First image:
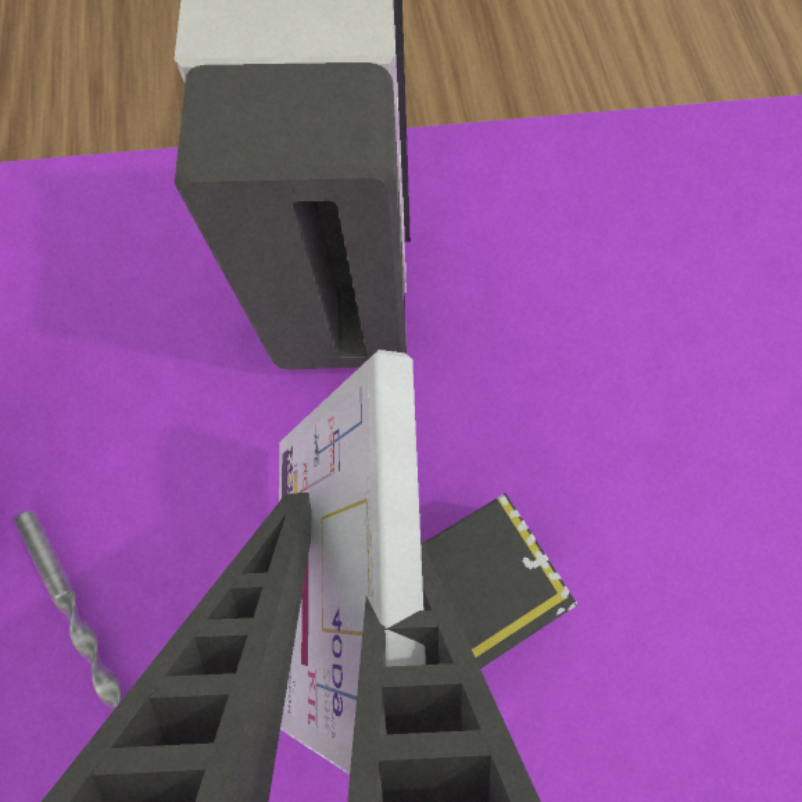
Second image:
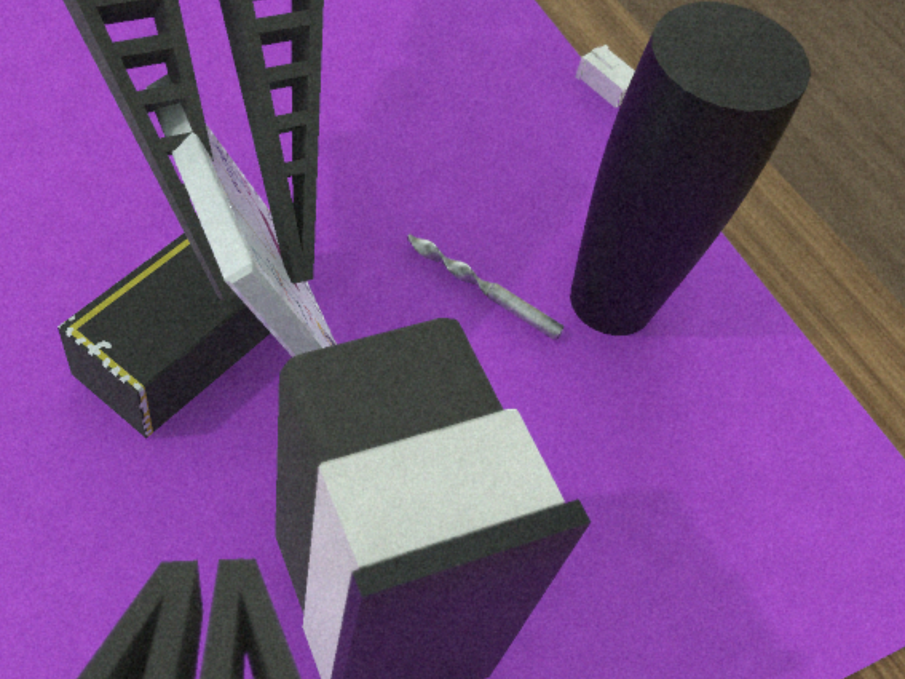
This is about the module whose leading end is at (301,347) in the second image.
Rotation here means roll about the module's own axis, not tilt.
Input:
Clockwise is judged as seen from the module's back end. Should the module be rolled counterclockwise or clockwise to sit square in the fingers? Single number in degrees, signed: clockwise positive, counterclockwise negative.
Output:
-25.4

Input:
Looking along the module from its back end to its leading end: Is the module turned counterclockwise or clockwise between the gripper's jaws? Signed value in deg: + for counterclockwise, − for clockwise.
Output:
-25.4

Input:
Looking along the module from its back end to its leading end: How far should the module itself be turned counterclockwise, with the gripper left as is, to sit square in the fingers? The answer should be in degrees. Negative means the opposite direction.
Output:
25.4

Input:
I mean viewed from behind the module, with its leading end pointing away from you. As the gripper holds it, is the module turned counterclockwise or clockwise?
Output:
clockwise
